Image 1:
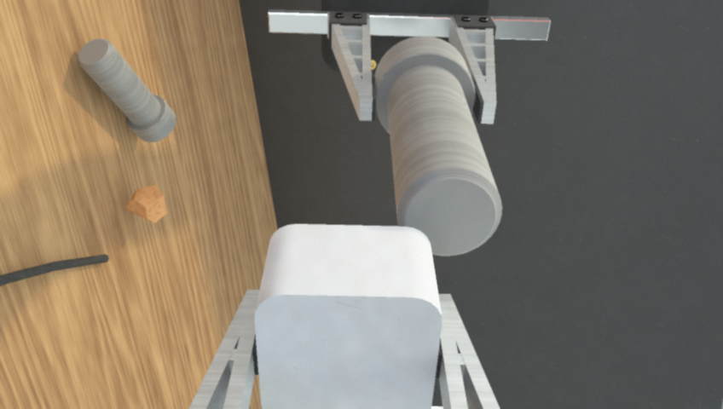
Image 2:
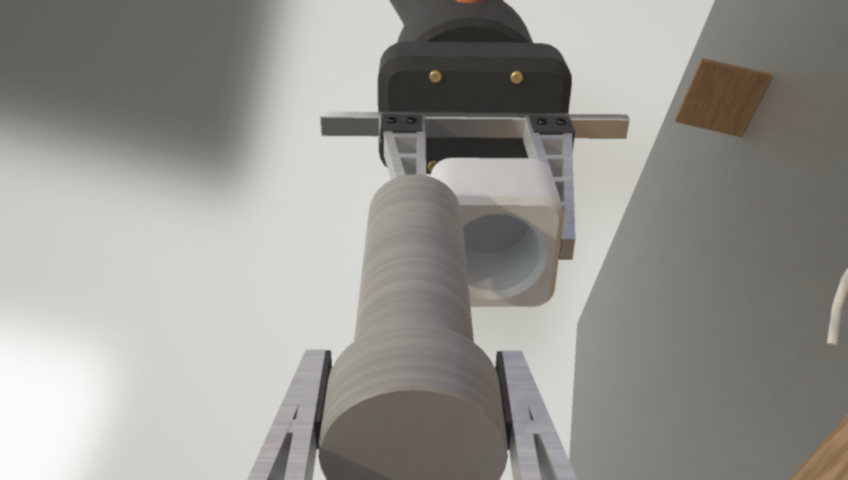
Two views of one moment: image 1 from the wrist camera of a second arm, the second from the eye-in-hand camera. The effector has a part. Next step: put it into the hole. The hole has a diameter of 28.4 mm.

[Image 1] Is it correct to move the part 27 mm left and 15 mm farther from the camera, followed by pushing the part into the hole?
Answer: Yes. It's already straight, so go ahead.
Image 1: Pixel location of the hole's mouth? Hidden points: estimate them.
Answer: (349, 285)
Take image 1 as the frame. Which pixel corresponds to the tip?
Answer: (450, 218)
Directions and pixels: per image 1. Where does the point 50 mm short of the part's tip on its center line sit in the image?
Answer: (431, 132)
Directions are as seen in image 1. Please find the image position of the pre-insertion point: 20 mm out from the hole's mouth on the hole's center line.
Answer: (350, 241)
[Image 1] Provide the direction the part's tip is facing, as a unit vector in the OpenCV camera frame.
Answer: [0.00, 0.53, -0.85]
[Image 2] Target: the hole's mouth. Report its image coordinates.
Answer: (495, 257)
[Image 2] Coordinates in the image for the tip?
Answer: (414, 212)
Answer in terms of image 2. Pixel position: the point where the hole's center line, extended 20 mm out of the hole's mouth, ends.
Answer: (501, 294)
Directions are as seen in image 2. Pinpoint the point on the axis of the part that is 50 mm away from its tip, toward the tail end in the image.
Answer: (414, 317)
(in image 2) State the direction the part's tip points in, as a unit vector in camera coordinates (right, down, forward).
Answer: [-0.01, -0.52, 0.85]
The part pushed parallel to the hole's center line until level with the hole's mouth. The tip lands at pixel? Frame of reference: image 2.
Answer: (415, 204)
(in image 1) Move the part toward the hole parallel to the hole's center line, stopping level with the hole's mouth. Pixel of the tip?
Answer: (452, 229)
